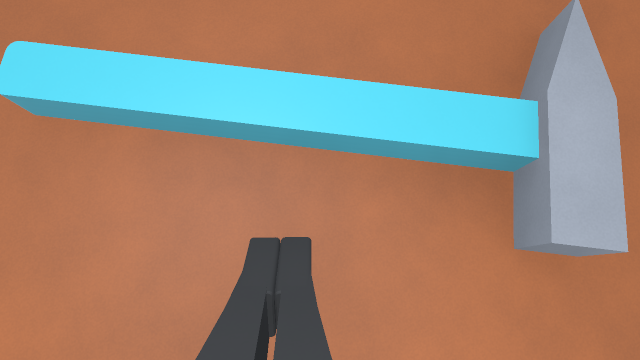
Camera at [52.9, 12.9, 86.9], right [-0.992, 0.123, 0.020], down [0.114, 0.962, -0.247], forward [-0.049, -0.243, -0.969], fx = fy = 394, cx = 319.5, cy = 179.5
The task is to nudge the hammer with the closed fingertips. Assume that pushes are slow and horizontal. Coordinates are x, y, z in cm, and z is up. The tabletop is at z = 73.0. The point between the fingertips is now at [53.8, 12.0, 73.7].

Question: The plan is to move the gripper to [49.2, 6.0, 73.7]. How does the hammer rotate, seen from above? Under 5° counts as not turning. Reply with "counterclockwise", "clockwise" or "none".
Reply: clockwise

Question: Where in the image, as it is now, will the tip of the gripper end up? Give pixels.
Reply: [389, 79]

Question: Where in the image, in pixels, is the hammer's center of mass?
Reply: [526, 142]

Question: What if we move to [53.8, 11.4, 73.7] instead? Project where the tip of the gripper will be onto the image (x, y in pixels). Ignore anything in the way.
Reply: [279, 238]
